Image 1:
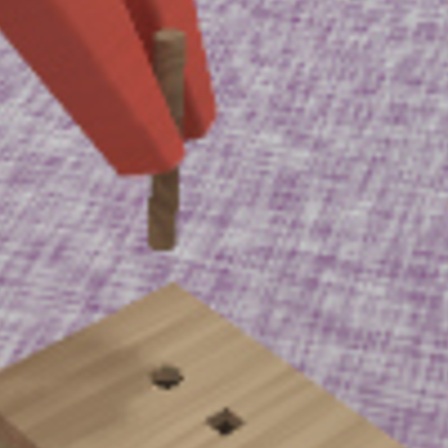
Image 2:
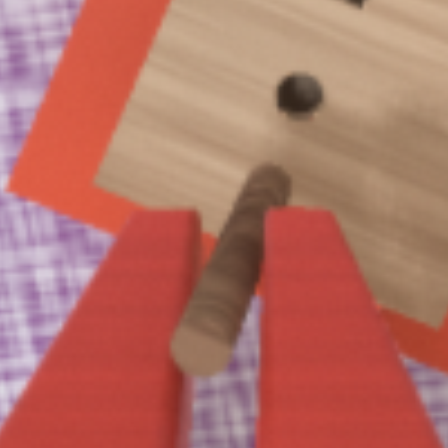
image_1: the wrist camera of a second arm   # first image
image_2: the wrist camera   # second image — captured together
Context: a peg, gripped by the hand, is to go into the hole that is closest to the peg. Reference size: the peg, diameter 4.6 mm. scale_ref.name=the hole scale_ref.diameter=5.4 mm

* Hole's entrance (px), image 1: [166, 377]
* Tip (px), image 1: [161, 244]
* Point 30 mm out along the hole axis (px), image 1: [165, 227]
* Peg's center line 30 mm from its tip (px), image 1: [169, 67]
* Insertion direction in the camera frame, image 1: [0.00, 0.79, 0.62]
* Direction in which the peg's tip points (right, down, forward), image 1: [-0.04, 0.84, 0.54]
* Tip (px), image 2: [268, 186]
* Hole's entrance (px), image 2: [299, 96]
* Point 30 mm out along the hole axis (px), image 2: [294, 187]
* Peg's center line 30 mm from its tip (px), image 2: [213, 319]
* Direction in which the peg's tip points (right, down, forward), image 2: [0.11, -0.19, 0.98]
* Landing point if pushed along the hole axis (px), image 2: [277, 113]
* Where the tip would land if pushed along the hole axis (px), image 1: [163, 364]

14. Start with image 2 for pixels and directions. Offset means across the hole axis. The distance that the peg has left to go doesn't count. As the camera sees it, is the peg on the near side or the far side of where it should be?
the far side

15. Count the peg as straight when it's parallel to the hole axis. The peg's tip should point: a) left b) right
a

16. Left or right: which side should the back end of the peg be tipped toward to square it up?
Right

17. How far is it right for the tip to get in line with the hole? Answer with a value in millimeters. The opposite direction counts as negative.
+2.4
